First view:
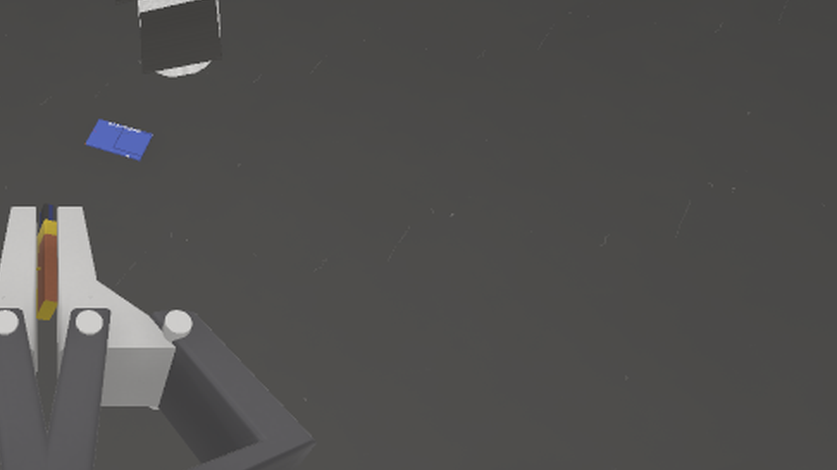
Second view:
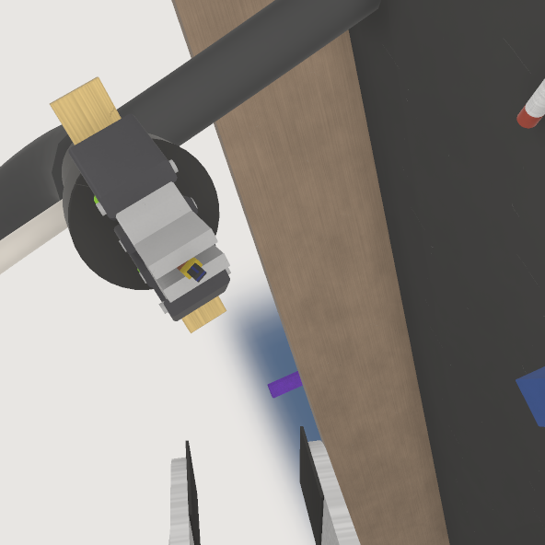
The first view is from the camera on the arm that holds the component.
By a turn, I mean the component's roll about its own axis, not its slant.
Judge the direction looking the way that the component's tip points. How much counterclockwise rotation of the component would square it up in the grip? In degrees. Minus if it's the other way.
+17

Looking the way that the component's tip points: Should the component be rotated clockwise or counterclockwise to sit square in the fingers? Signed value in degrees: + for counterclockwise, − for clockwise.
+17
